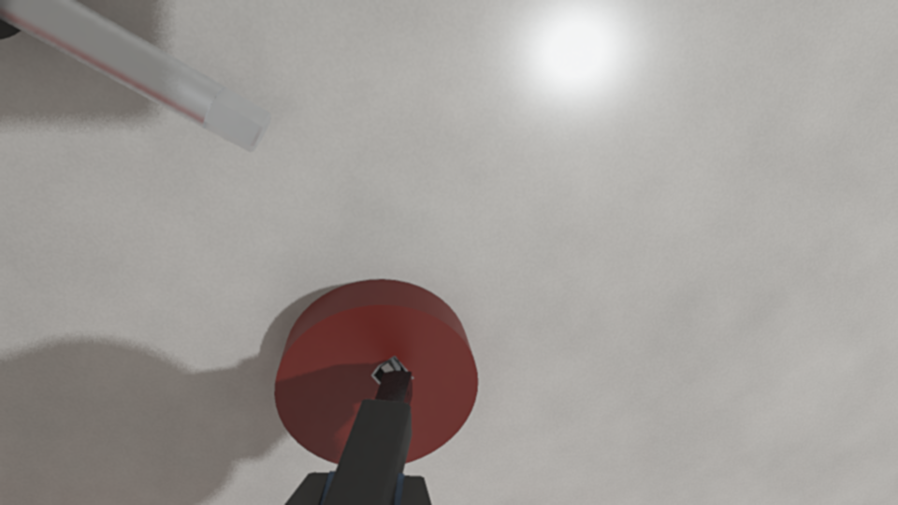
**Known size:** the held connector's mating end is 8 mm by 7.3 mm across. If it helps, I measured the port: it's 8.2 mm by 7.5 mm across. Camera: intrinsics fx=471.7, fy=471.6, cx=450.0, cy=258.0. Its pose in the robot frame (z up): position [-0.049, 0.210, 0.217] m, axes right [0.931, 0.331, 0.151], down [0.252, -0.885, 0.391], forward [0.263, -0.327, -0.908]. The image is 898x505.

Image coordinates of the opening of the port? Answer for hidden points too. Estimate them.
(391, 374)
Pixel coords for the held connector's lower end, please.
(398, 381)
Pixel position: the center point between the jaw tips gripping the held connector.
(368, 484)
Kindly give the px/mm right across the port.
3.8
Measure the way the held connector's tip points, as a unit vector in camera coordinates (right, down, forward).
[0.12, -0.48, 0.87]
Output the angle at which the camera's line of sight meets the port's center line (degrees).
37°
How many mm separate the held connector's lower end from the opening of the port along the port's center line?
4.8 mm
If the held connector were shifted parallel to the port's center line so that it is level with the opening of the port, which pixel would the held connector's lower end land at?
(397, 370)
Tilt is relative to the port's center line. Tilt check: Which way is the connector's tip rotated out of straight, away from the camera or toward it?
The tip is rotated 5° toward the camera.
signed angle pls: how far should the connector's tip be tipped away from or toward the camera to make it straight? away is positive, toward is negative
+5°
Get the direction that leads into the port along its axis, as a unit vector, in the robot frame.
[0.00, 0.00, -1.00]
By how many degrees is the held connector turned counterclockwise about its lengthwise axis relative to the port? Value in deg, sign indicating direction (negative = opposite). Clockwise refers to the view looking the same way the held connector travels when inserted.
-33
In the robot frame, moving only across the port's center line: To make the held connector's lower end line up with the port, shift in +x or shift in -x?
-x
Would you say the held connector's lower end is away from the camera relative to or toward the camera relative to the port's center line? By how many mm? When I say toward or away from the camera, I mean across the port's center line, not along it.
Toward, 1.4 mm
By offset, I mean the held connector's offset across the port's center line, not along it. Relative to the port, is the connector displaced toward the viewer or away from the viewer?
Toward the viewer
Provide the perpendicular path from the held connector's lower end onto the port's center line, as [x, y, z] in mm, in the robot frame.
[-1.1, -1.9, 0.0]
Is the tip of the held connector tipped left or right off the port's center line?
Right
